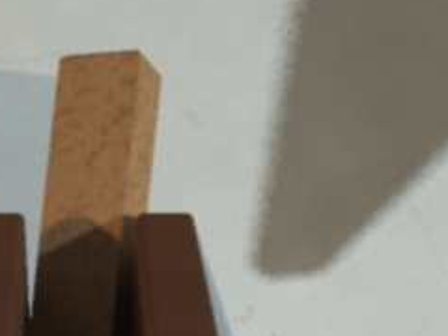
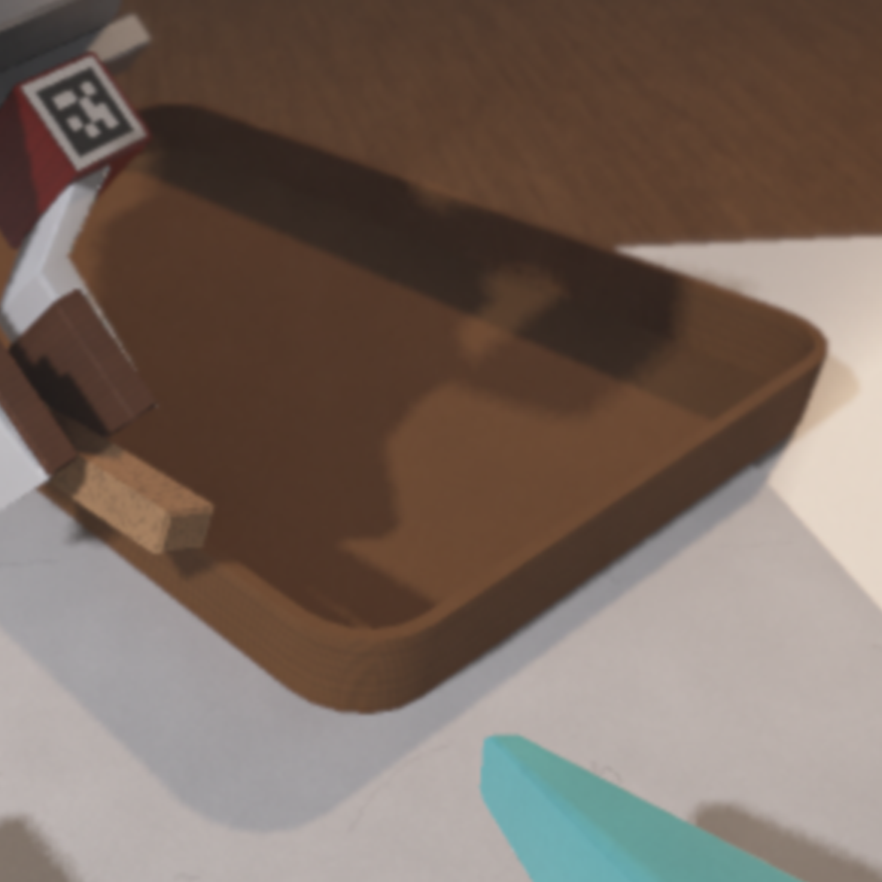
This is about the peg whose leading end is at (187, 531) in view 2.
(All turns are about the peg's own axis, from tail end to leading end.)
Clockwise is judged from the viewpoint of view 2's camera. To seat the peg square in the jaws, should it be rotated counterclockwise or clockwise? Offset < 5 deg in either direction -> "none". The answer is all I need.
counterclockwise

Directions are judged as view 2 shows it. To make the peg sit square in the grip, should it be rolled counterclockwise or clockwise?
counterclockwise

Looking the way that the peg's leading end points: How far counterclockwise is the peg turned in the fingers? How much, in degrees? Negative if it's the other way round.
25
